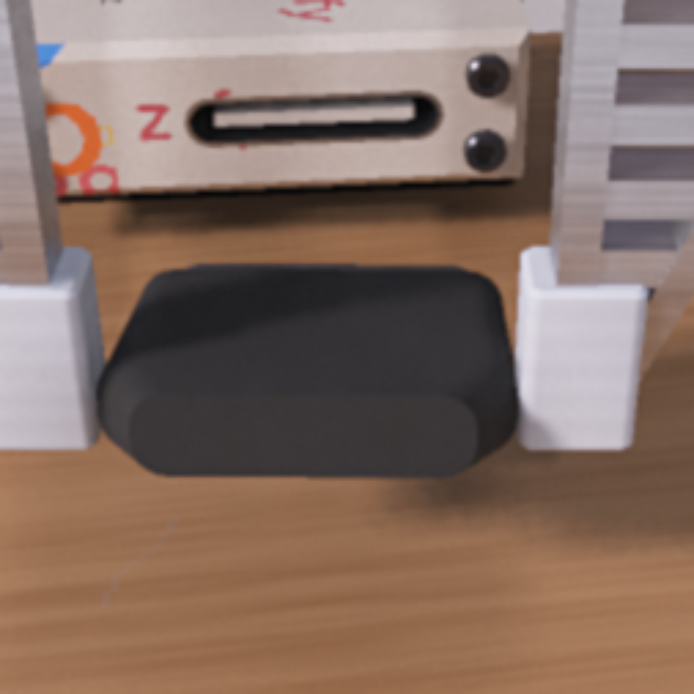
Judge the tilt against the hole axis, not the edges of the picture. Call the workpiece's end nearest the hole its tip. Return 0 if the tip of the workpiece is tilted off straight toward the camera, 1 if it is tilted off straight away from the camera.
1
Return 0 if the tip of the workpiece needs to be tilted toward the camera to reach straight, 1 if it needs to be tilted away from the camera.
0
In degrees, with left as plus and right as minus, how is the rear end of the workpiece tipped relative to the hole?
+4°
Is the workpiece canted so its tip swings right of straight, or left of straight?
Right
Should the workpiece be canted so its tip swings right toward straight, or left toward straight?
Left
